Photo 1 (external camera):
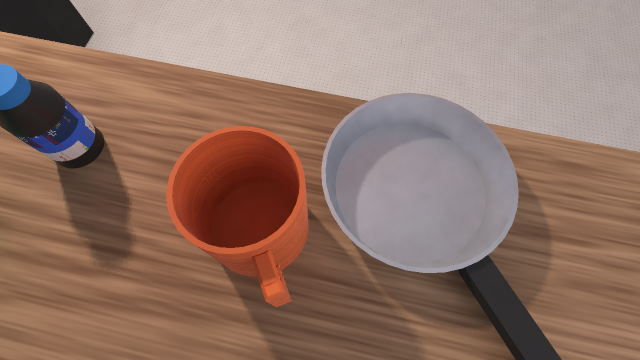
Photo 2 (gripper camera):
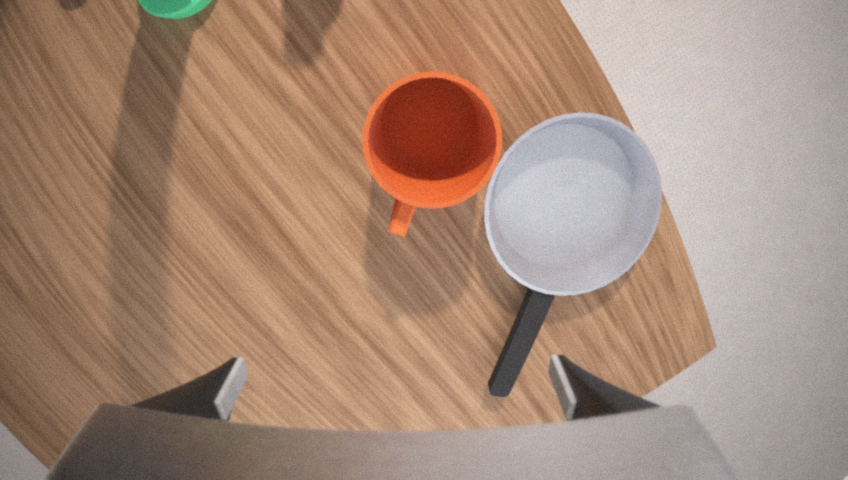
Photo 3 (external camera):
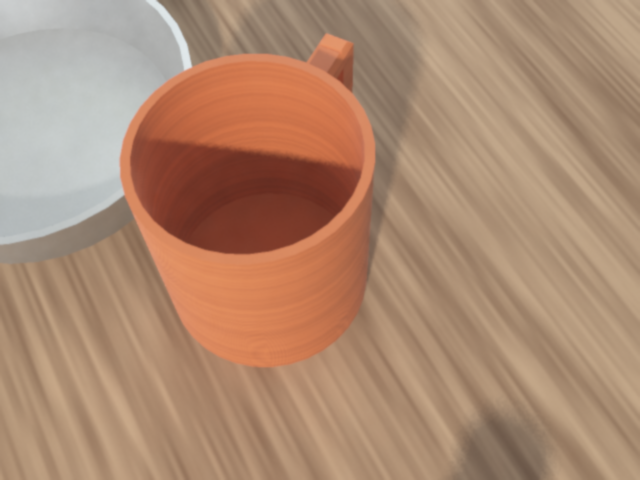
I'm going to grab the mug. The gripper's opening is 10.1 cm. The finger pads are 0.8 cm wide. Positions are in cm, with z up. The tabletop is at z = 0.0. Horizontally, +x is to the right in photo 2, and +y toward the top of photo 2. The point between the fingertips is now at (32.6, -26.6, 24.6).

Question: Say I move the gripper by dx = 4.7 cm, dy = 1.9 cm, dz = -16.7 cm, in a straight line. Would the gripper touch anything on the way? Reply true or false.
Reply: true

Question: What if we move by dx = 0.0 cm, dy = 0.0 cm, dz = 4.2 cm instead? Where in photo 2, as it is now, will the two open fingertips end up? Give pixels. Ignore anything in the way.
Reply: (200, 459) and (587, 462)

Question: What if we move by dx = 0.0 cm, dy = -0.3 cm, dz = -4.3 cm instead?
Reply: (281, 308) and (521, 305)
